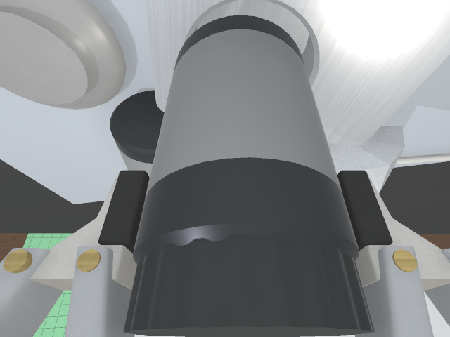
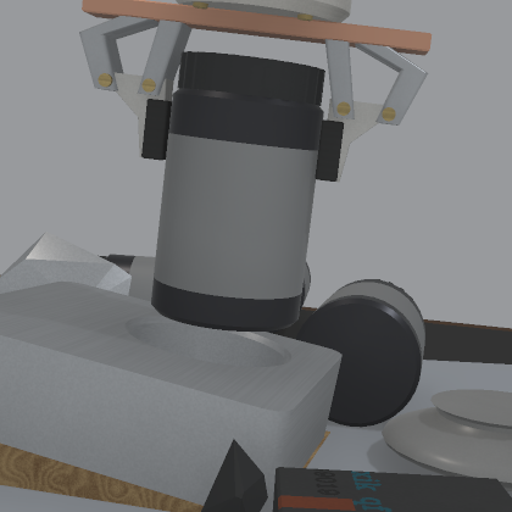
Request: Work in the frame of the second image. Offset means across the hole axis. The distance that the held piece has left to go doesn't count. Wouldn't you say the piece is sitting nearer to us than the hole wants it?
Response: Yes

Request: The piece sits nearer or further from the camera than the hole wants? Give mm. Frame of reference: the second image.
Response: Nearer, 3.4 mm.

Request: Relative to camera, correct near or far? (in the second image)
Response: Far

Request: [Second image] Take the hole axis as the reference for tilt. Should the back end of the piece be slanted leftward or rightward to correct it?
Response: It should be slanted rightward.

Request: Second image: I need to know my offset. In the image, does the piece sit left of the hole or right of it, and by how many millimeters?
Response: Right of it, 3.6 mm

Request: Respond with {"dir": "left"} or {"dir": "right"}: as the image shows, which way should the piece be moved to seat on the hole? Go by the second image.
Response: {"dir": "left"}
